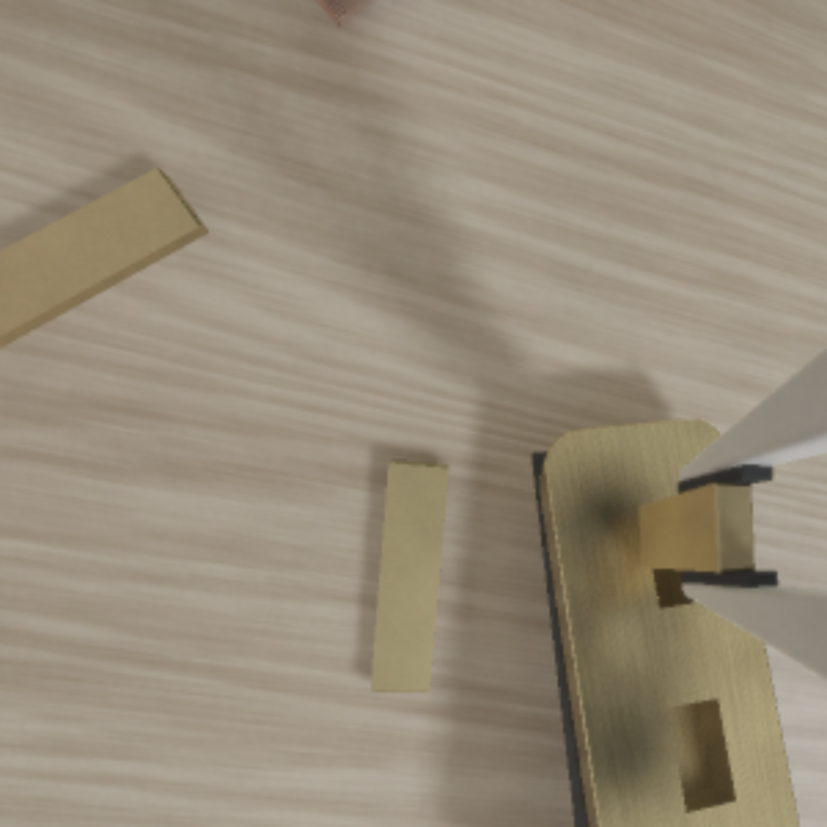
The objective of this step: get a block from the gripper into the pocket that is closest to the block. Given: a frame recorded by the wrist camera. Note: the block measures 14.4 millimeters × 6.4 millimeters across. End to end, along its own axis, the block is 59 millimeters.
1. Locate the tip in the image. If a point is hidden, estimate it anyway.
(652, 536)

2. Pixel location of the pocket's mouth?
(670, 571)

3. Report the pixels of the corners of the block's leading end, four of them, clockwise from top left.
(640, 508), (662, 508), (664, 563), (642, 564)

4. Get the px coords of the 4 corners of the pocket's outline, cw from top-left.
(647, 539), (681, 535), (694, 603), (659, 609)

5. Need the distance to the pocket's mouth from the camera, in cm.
17.9 cm

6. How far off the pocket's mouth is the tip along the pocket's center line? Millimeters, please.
Hard to tell when looking along the axis: probably 0 to 17 mm. A look from the side would help.

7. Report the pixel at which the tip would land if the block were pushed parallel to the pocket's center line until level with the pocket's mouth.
(651, 537)

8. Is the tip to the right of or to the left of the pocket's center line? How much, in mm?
left, 4.7 mm

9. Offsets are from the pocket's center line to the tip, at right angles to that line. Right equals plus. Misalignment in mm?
-4.7 mm

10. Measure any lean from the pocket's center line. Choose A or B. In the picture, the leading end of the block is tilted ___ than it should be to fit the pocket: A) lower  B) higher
B

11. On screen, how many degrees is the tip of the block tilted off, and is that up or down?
7°, up

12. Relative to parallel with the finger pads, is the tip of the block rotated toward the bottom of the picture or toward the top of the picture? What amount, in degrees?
0°

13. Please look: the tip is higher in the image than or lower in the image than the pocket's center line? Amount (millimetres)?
higher, 8.2 mm

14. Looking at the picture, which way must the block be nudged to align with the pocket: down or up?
Down

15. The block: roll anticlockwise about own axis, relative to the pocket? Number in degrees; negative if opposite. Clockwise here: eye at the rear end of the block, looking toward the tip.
-6

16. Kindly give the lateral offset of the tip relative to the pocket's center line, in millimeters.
9.4 mm

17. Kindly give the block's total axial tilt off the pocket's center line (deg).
7°
